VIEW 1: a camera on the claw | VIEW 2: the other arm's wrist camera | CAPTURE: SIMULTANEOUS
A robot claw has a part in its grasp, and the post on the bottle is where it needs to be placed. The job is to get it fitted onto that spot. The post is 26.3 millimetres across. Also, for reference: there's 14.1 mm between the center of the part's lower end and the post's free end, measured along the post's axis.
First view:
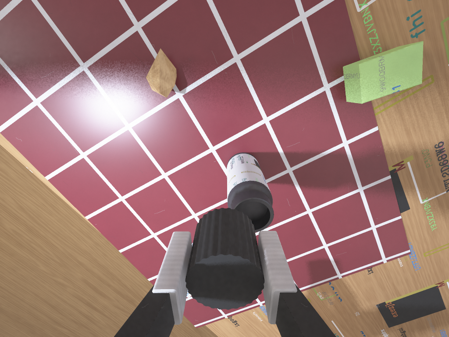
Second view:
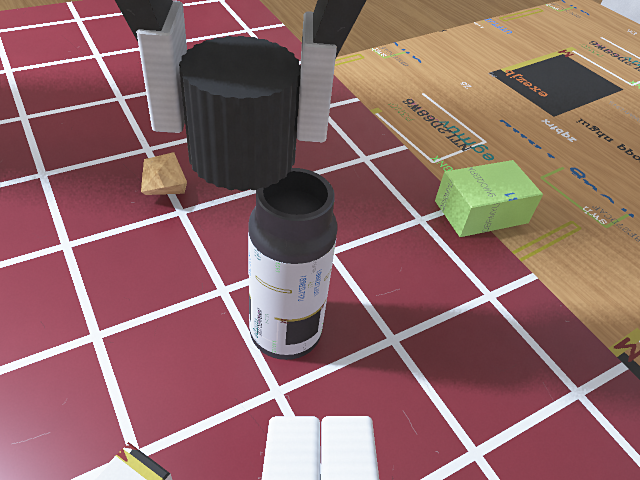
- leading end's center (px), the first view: [225, 232]
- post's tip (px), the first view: [252, 216]
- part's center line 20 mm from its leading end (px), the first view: [225, 262]
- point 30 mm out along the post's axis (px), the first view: [260, 254]
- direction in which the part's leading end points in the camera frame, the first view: [0.00, -0.39, 0.92]
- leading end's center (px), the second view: [242, 155]
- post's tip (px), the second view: [295, 192]
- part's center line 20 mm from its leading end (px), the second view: [241, 100]
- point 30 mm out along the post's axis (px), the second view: [301, 115]
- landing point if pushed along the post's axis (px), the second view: [243, 189]
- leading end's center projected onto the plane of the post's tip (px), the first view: [225, 217]
